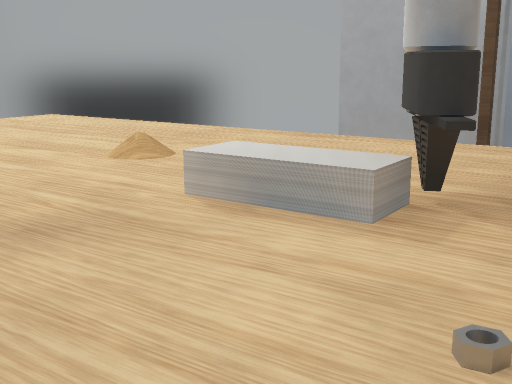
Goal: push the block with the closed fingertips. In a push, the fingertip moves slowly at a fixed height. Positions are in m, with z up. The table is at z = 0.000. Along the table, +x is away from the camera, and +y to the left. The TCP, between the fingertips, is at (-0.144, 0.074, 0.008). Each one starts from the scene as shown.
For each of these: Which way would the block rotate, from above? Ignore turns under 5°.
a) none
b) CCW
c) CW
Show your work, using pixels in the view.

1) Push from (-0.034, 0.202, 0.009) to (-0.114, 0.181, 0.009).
Center of mass: (292, 176)
Path: (251, 163) to (279, 181)
Looking along the push, its line passes 0.003 m right of the center of mass.
The fingertip meets that side 50° from head-on, so it slides along it, and the force ends up right of the center of mass.
That turns it counterclockwise.
Answer: b

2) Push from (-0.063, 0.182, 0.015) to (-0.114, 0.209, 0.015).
Center of mass: (292, 176)
Path: (275, 162) to (240, 173)
Looking along the push, its line passes 0.043 m right of the center of mass.
Pushing on the right turns it counterclockwise.
Answer: b

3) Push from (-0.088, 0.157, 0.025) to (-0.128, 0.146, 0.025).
Center of mass: (292, 176)
Path: (307, 154) to (327, 162)
Looking along the push, its line passes 0.026 m left of the center of mass.
Pushing on the left turns it clockwise.
Answer: c

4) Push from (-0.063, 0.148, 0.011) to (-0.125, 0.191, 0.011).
Center of mass: (292, 176)
Path: (314, 167) to (264, 182)
Looking along the push, its line passes 0.022 m right of the center of mass.
Pushing on the right turns it counterclockwise.
Answer: b

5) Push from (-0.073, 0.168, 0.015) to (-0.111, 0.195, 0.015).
Center of mass: (292, 176)
Path: (292, 163) to (260, 172)
Looking along the push, its line passes 0.032 m right of the center of mass.
Pushing on the right turns it counterclockwise.
Answer: b

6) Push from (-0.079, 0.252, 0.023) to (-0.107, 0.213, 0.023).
Center of mass: (292, 176)
Path: (189, 156) to (236, 161)
Looking along the push, its line passes 0.001 m right of the center of mass.
That leaves almost no lever to turn it.
Answer: a

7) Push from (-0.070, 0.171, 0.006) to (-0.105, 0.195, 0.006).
Center of mass: (292, 176)
Path: (287, 174) to (259, 182)
Looking along the push, its line passes 0.036 m right of the center of mass.
Pushing on the right turns it counterclockwise.
Answer: b
